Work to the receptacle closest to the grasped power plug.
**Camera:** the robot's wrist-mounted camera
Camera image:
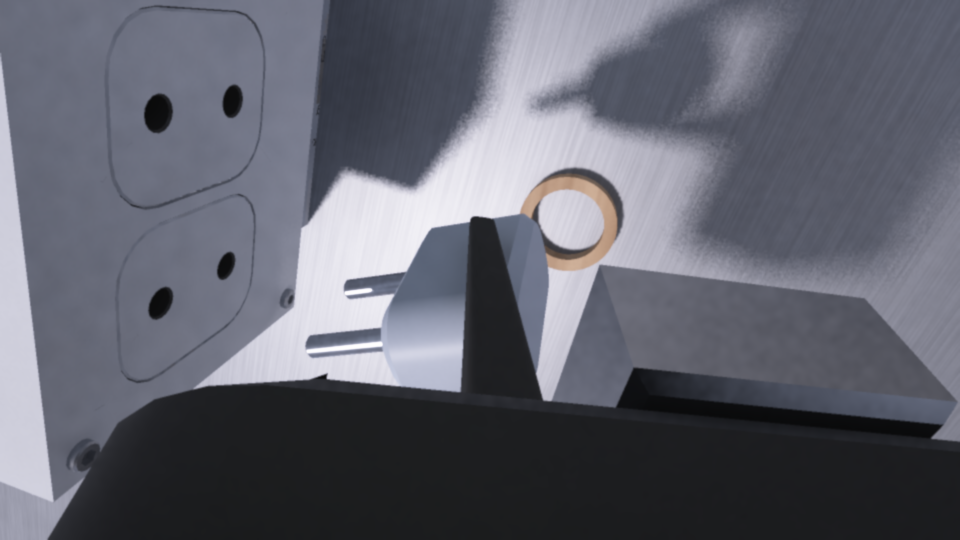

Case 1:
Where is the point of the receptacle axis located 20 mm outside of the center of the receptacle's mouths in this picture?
[289, 313]
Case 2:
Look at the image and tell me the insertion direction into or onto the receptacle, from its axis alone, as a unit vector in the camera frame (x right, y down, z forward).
[-0.95, -0.29, 0.12]
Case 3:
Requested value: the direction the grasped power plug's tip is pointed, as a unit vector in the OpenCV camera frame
[-0.95, 0.13, 0.28]
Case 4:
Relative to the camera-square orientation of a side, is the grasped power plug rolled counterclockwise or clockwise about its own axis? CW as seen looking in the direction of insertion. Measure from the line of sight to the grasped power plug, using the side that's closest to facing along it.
Counterclockwise
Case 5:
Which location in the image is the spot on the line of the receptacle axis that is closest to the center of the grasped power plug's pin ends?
[317, 322]
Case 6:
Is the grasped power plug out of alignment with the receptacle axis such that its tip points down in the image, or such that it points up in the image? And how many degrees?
Down, 21°
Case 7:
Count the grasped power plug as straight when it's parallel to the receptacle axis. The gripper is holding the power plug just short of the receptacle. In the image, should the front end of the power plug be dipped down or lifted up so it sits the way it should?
up
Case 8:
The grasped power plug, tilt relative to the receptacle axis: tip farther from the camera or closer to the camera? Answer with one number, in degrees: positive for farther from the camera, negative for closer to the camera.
14
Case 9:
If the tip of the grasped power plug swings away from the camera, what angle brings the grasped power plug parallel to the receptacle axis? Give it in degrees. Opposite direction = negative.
-14
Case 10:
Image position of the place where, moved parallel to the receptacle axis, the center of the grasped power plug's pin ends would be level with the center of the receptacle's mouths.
[214, 279]
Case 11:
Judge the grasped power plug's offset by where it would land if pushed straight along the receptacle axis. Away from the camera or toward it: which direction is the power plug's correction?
Toward the camera.
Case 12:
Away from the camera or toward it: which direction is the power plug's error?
Away from the camera.
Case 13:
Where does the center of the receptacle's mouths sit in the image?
[196, 283]
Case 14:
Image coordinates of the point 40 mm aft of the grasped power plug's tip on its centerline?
[524, 293]
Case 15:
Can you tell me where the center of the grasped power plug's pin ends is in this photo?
[330, 316]
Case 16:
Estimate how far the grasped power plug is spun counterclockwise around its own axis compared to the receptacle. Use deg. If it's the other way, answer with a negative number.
11
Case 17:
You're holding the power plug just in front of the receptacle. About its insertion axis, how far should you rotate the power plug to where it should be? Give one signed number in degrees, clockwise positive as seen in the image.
+11°
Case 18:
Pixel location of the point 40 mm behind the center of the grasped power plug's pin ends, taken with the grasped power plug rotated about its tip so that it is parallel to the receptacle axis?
[522, 378]
